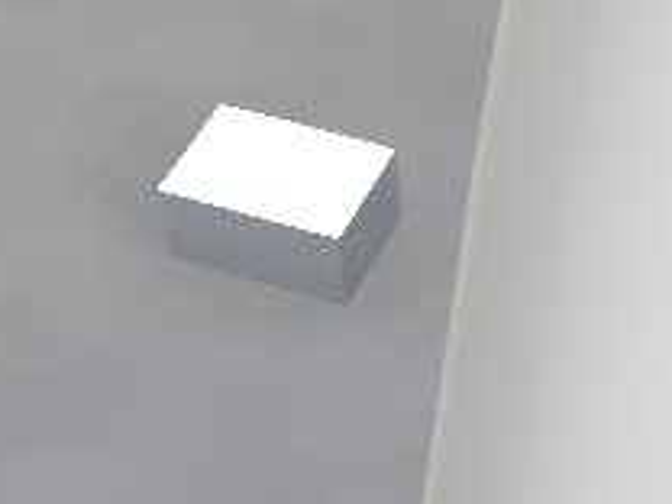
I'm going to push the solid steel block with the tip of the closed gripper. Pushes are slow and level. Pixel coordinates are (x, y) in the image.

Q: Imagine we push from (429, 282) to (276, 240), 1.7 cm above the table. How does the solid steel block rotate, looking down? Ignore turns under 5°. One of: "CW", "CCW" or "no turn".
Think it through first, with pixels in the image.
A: In the image, it goes mostly left.
The center of mass is at (282, 203). Projected to the push's height, it's at (282, 198).
The push's line passes below the center of mass.
Pushing left, below the center of mass, turns it clockwise.
Answer: CW
